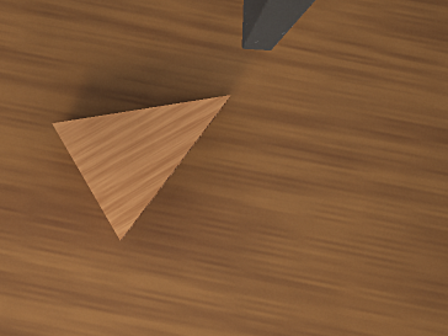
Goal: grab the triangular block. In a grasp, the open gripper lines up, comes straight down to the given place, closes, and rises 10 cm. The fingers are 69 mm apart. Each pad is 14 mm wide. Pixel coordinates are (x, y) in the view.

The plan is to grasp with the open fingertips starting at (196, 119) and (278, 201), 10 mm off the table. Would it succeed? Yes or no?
No
